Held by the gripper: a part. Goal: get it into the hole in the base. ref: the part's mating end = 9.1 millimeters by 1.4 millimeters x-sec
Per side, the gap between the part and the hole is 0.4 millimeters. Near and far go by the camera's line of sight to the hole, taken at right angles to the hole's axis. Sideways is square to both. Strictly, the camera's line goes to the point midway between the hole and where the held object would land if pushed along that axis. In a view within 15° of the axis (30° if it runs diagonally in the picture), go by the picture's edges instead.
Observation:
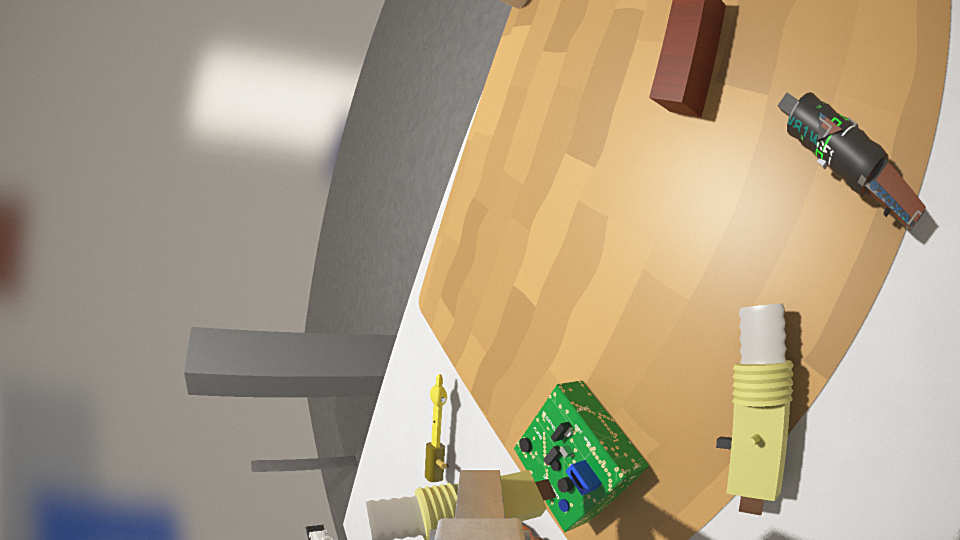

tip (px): [552, 488]
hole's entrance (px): [576, 480]
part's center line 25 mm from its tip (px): [493, 502]
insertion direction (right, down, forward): [0.84, 0.08, 0.53]
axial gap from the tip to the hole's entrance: 12.1 mm
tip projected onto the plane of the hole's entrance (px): [573, 481]
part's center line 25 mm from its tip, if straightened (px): [500, 504]
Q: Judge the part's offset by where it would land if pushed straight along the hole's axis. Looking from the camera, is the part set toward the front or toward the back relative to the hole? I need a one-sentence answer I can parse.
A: It is set toward the back.
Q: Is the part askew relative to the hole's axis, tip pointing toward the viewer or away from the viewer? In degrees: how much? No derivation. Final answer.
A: toward, 12°
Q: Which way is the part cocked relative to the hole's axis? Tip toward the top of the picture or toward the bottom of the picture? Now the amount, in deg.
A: down, 4°
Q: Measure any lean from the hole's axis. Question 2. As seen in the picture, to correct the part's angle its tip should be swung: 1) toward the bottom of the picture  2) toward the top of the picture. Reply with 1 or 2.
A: 2
